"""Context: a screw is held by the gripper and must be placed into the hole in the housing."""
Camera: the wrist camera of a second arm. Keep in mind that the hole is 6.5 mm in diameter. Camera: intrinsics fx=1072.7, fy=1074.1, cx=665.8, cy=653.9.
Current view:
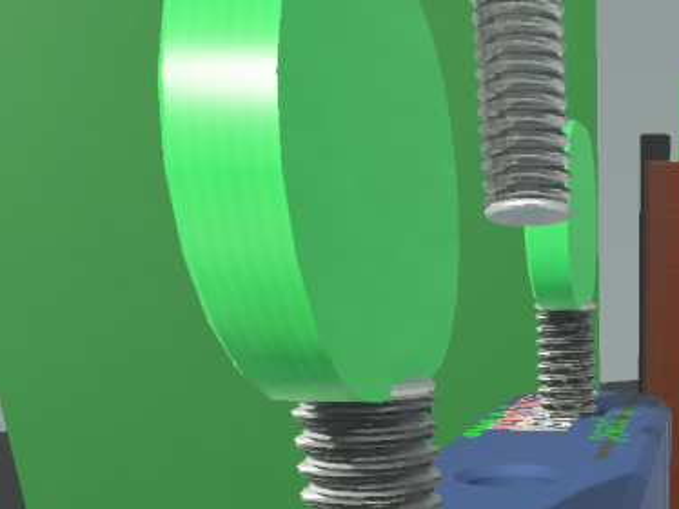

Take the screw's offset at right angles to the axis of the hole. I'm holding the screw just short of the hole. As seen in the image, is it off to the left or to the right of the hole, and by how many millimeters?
To the right, 2 mm

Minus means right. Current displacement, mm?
-2 mm

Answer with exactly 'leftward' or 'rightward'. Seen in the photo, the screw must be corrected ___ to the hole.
leftward

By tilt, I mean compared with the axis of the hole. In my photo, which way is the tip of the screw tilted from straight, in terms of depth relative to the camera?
Toward the camera

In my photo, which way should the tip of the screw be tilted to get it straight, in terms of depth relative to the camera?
Away from the camera

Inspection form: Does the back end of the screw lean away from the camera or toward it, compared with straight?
The back end leans 11° away from the camera.
